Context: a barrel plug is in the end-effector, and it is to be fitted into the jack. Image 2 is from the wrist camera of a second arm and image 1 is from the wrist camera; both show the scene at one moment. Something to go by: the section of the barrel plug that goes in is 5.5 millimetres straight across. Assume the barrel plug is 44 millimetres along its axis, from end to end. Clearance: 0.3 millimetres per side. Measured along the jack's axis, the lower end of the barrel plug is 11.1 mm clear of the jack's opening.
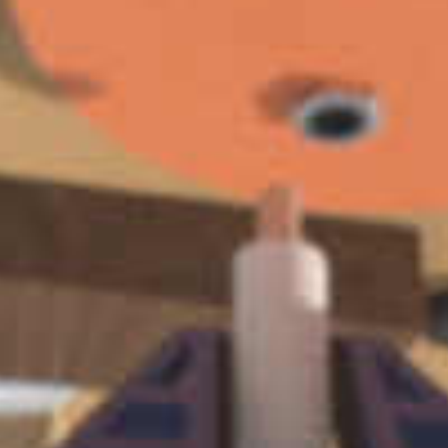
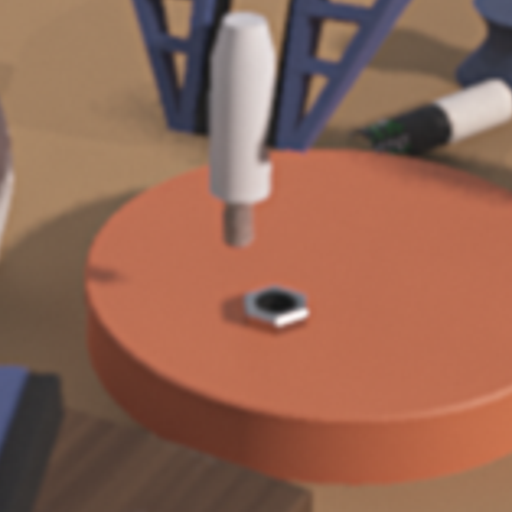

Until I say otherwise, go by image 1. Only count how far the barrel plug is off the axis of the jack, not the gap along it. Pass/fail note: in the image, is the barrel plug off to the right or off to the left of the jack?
Off to the left
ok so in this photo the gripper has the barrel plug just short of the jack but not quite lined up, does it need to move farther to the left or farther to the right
farther to the right
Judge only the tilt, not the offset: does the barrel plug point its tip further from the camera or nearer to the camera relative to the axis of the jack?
Further
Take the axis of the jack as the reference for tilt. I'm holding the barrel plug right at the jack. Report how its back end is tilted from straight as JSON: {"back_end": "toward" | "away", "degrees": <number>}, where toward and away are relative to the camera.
{"back_end": "toward", "degrees": 3.1}
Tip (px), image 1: (277, 190)
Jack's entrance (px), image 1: (335, 123)
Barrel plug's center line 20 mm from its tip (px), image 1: (279, 326)
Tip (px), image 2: (236, 243)
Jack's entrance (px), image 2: (276, 302)
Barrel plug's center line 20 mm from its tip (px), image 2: (240, 144)
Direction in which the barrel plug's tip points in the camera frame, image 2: [-0.04, 0.89, 0.45]
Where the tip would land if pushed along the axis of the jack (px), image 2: (235, 294)
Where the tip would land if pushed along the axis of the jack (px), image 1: (277, 121)
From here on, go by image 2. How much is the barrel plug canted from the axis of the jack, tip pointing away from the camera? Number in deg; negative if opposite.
-3.0
